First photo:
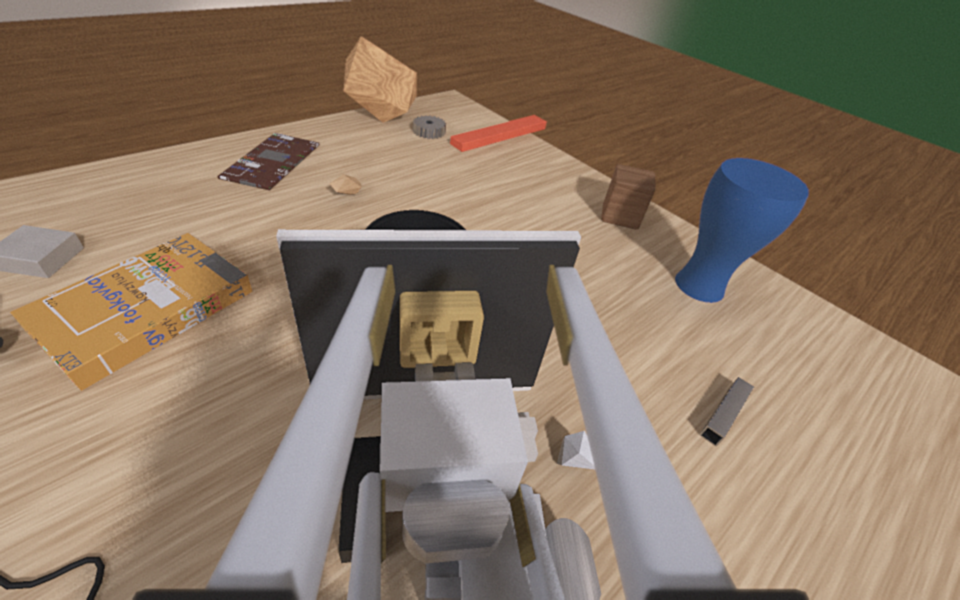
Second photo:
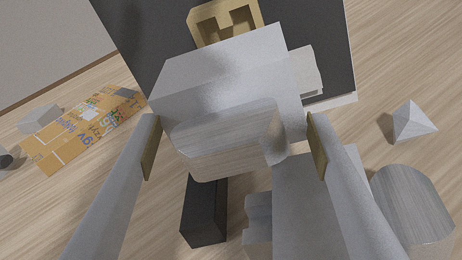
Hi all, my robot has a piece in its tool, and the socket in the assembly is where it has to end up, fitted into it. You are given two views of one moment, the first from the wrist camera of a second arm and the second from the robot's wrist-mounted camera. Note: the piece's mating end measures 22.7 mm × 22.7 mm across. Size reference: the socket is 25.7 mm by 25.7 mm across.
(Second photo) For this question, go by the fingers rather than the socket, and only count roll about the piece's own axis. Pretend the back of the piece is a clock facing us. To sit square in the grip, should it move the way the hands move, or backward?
It should move the way the hands move, 19°.

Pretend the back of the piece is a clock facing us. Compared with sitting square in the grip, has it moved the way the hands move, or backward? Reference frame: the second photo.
It has moved backward, 19°.

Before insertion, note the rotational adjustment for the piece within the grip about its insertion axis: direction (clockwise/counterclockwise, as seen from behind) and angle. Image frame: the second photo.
Clockwise, 19°

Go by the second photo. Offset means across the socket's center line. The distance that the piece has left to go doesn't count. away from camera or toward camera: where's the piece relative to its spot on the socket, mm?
away from camera, 5.5 mm

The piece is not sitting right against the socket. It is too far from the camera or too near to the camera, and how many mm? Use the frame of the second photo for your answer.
Too far from the camera, by 5.5 mm.

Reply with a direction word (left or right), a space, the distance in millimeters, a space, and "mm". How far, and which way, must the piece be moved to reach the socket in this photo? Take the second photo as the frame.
left 1.7 mm

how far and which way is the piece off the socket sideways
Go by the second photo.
1.7 mm right
